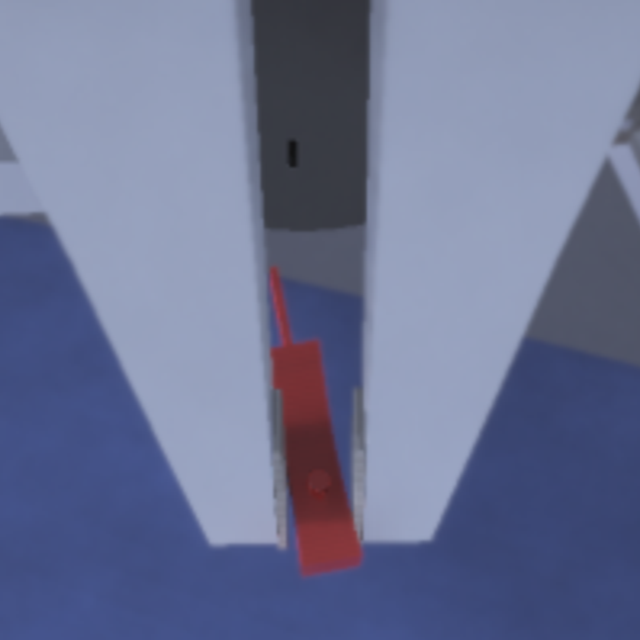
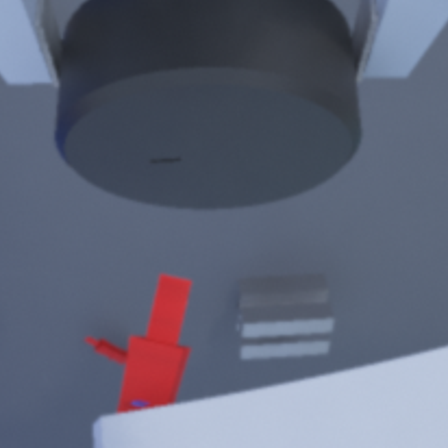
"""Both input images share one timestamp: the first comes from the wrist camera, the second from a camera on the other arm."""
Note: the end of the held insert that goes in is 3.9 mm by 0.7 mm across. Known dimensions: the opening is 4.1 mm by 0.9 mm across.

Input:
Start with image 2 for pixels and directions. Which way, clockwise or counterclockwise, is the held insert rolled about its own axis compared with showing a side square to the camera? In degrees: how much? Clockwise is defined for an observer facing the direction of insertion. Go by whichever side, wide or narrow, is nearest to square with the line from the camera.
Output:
Unclear from this view: probably between 7° counterclockwise and 39° counterclockwise. A closer look or another angle would help.

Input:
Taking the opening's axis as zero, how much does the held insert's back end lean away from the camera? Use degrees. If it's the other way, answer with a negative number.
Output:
+17

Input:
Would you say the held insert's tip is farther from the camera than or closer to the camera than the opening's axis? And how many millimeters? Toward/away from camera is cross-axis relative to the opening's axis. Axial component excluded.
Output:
0.8 mm closer

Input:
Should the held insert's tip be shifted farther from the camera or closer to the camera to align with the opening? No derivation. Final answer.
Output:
Farther

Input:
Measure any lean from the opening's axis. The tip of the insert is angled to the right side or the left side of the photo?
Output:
It is angled to the right side.

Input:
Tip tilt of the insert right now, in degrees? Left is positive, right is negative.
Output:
-12°

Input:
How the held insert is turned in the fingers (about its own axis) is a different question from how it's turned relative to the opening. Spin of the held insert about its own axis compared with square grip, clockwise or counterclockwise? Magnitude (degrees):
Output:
1° clockwise
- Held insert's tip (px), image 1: (273, 273)
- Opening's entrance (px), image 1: (292, 153)
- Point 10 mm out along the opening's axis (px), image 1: (284, 229)
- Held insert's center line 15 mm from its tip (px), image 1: (303, 424)
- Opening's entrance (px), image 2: (165, 160)
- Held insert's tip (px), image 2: (176, 277)
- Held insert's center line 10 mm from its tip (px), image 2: (158, 355)
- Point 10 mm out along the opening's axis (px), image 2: (164, 231)
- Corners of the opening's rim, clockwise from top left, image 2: (149, 160), (180, 158), (181, 160), (150, 162)
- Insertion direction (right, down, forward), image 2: [0.00, -0.84, 0.54]
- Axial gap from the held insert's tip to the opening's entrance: 16.5 mm
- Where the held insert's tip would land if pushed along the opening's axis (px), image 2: (176, 158)
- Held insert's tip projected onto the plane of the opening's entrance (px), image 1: (287, 143)
